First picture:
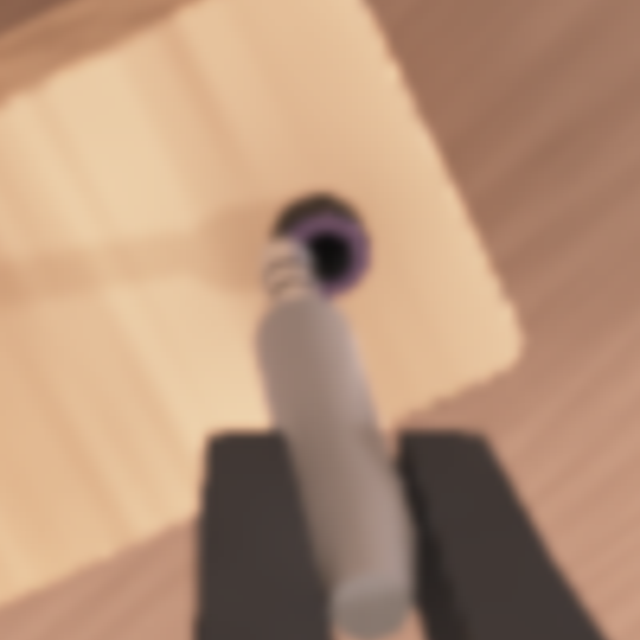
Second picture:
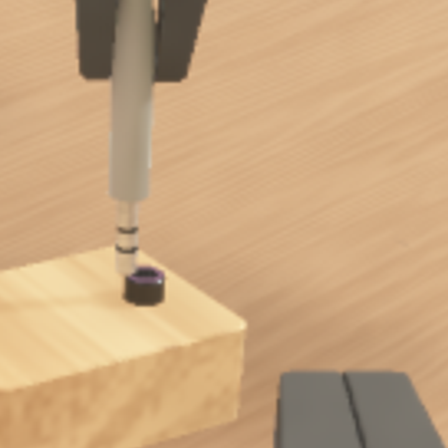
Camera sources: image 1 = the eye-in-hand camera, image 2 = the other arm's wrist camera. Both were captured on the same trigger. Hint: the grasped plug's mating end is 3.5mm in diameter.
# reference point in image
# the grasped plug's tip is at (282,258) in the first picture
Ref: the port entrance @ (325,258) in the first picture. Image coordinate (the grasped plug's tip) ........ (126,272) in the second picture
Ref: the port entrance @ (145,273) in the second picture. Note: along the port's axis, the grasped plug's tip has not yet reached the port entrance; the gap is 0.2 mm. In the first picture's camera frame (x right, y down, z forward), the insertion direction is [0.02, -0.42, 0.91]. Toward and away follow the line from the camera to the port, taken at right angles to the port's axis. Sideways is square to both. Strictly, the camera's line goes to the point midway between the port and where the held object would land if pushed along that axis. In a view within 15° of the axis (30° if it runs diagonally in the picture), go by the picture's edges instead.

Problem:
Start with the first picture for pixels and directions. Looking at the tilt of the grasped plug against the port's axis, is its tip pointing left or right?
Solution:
right
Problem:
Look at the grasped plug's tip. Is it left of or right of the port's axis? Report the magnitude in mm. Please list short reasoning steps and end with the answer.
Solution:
Tip at (282,258), port at (325,258)
Gap along the axis ≈ 0.2 mm
Pushed straight in, it lands at (281,257)
Its miss has a component of 41.0 px left
Scale that way ≈ 14.45 px/mm
Offset = 41.0 / 14.45 = 2.8 mm
=> left, 2.8 mm
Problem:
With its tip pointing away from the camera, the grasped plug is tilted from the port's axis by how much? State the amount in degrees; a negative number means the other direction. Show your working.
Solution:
Tip at (282,258)
30 mm back along its center line: (331,452)
If it were straight, that would be at (345,436)
The difference has a component of 9.9 px away from the camera
At about 15.07 px/mm, that's 9.9 / 15.07 = 0.7 mm
Its back end leans asin(0.7 / 30) = 1° that way, so its tip points towards the camera
=> -1
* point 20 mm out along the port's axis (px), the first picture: (370,369)
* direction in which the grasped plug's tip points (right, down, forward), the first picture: [0.05, -0.45, 0.89]
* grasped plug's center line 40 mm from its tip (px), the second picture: (134,34)
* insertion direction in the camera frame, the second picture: [-0.02, 0.88, 0.48]
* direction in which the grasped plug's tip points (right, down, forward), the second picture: [0.01, 0.86, 0.51]
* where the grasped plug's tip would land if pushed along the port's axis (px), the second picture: (125,273)
